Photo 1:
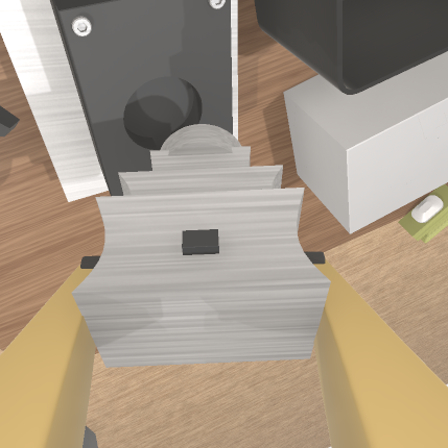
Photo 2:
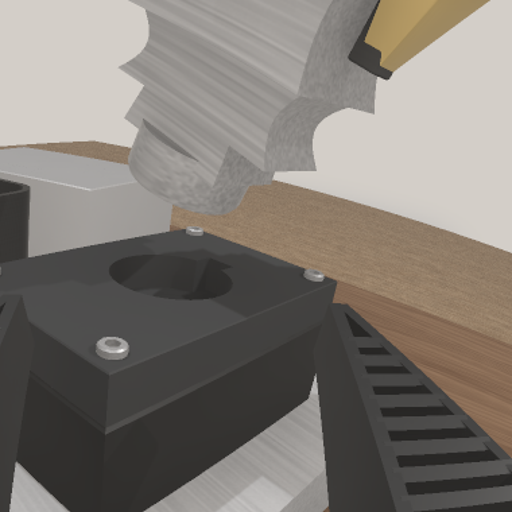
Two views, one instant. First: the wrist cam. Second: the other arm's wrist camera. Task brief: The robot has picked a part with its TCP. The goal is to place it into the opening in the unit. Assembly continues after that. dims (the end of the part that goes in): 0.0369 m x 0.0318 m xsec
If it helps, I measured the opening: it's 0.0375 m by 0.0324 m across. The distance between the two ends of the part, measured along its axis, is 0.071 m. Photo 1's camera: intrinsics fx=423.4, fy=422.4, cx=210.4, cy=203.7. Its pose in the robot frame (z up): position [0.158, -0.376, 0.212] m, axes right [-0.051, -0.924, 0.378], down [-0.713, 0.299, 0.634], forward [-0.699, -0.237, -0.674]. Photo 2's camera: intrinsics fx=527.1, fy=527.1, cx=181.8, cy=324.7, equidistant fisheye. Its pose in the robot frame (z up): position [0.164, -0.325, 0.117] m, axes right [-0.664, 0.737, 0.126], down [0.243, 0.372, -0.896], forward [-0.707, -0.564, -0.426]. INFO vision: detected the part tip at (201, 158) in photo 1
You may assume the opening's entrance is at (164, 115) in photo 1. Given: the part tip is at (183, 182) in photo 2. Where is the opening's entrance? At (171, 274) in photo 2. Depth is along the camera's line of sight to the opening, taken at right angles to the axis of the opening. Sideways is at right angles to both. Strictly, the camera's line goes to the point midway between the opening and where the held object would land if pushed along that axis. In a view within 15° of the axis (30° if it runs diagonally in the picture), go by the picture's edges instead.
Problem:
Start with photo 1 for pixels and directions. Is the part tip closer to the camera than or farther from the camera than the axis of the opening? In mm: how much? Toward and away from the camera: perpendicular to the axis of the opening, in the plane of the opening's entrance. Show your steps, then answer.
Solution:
Photo 1: leading end at (201, 158), opening at (164, 115)
Photo 2: leading end at (183, 182), opening at (171, 274)
Let g be the gap along the axis, d the offset away from photo 1's camera, and s the offset to the right in photo 1
s ≈ 3.4 mm
In photo 1 it looks 20.5 mm out along the axis: 0.56 g + 0.83 d - 0.01 s = 20.5
In photo 2 it looks 24.8 mm out along the axis: 0.94 g + 0.32 d + 0.11 s = 24.8
Solving: g = 22.8 mm, d = 9.4 mm
Final answer: 9.4 mm farther
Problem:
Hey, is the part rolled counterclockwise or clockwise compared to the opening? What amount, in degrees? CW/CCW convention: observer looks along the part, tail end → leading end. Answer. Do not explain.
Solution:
1 degree clockwise
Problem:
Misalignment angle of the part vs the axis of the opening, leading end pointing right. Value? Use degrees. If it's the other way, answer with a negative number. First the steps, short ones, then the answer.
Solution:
Leading end at (201, 158)
50 mm back along its center line: (203, 264)
If it were straight, that would be at (263, 253)
The difference has a component of 56.0 px left
At about 3.42 px/mm, that's 56.0 / 3.42 = 16.4 mm
Its tail end leans asin(16.4 / 50) = 19° that way, so its leading end points right
Final answer: 19
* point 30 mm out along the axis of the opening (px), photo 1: (190, 157)
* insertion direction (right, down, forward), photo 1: [-0.38, -0.63, 0.67]
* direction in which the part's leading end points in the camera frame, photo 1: [-0.03, -0.69, 0.72]
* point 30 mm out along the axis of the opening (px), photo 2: (185, 160)
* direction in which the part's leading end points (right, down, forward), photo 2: [-0.37, 0.70, 0.60]
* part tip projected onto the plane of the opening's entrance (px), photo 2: (172, 262)
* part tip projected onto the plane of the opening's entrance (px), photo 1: (181, 127)
